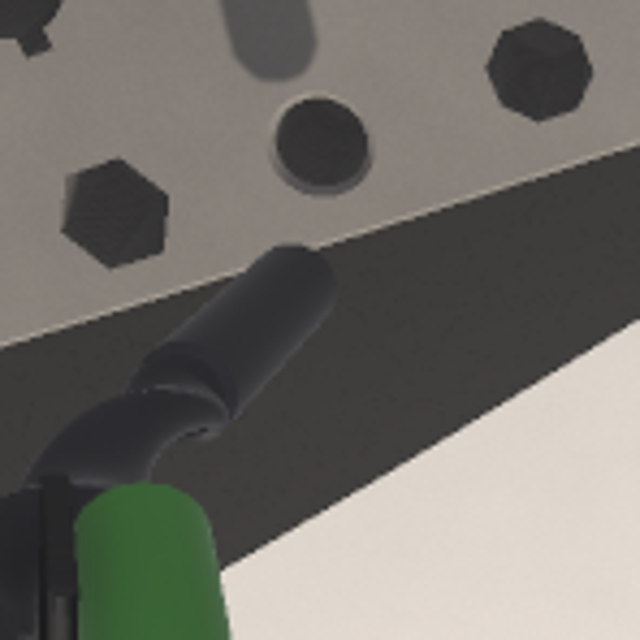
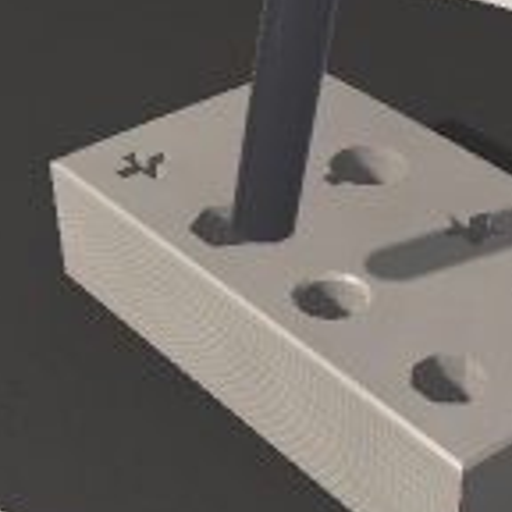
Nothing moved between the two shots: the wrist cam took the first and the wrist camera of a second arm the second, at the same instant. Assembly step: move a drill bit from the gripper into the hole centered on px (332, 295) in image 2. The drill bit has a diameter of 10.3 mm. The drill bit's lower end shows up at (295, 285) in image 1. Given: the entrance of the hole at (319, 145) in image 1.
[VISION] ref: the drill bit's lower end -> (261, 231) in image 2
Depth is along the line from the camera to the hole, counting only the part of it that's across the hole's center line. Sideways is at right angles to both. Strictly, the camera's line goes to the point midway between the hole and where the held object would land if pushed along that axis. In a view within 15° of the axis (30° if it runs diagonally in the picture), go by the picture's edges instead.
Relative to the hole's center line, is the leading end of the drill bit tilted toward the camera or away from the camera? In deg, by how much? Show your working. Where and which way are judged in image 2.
If it were straight, the drill bit would be seen about 56° from end-on
It's seen about 62° from end-on
Its rear end leans 62 - 56 = 6° away from the camera, so its leading end points toward the camera
Answer: Toward, 6 degrees
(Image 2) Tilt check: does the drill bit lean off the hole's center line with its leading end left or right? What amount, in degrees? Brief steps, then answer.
Leading end at (261, 231)
30 mm back along its center line: (291, 57)
If it were straight, that would be at (257, 63)
The difference has a component of 33.7 px right
At about 6.84 px/mm, that's 33.7 / 6.84 = 4.9 mm
Its rear end leans asin(4.9 / 30) = 9° that way, so its leading end points left
Answer: Left, 9 degrees
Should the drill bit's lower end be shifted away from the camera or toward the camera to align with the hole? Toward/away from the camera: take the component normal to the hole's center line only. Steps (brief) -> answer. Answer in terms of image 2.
Image 2: leading end at (261, 231), hole at (332, 295)
Image 1: leading end at (295, 285), hole at (319, 145)
Let g be the gap along the axis, d the offset away from image 2's camera, and s the offset to the right in image 2
s ≈ -11.3 mm
In image 2 it looks 10.2 mm out along the axis: 0.81 g + 0.59 d + 0.02 s = 10.2
In image 1 it looks 5.0 mm across the axis (right is positive): -0.98 d - 0.18 s = 5.0
Solving: g = 15.1 mm, d = -3.0 mm
Answer: Away
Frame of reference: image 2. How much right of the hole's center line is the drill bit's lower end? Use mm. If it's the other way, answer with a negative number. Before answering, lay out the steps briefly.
Leading end at (261, 231), hole at (332, 295)
Gap along the axis ≈ 15.1 mm
Pushed straight in, it lands at (264, 307)
Its miss has a component of 67.7 px left
Scale that way ≈ 6.01 px/mm
Offset = 67.7 / 6.01 = 11.3 mm
Answer: -11.3
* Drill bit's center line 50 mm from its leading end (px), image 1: (166, 411)
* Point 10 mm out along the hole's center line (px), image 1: (304, 175)
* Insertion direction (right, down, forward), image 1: [0.34, -0.38, 0.86]
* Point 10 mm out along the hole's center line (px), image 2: (332, 246)
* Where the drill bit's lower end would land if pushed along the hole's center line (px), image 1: (319, 234)
